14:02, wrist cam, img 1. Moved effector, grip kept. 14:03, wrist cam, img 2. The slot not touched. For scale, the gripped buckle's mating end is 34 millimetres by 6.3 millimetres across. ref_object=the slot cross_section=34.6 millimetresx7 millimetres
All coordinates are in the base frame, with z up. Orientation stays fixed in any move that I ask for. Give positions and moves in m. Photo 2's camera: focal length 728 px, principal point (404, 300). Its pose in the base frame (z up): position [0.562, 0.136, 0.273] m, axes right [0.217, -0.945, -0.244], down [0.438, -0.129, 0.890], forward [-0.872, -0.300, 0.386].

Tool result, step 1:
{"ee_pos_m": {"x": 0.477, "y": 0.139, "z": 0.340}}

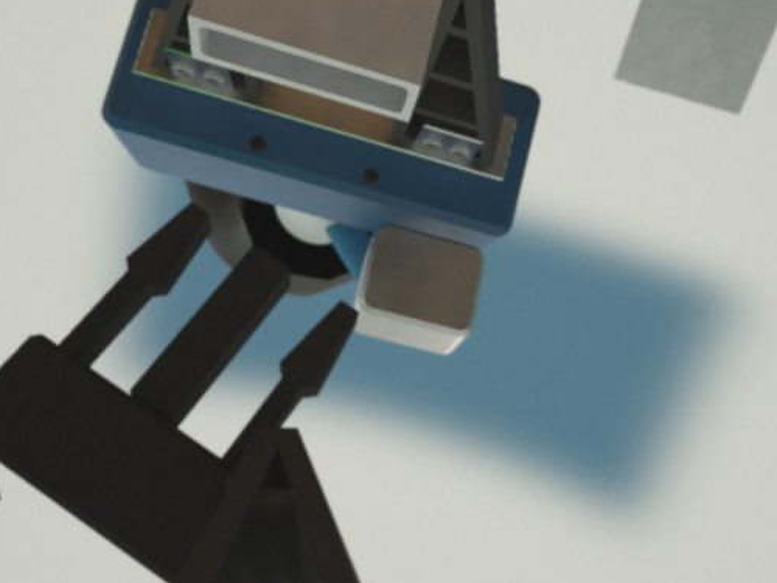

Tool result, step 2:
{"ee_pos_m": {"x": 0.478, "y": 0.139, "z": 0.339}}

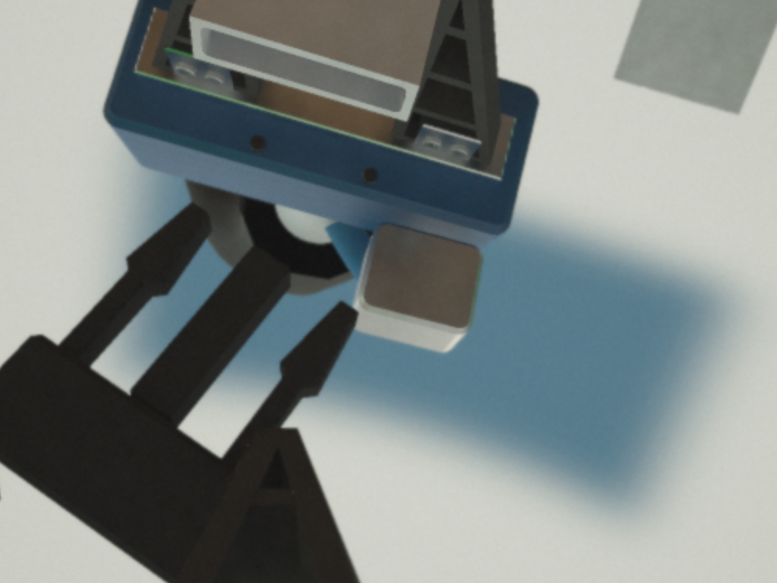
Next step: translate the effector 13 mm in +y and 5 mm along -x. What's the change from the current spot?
{"x": -0.005, "y": 0.013, "z": 0.000}

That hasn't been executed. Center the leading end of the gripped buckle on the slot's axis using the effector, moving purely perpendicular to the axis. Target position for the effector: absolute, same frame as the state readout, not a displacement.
{"x": 0.479, "y": 0.143, "z": 0.337}
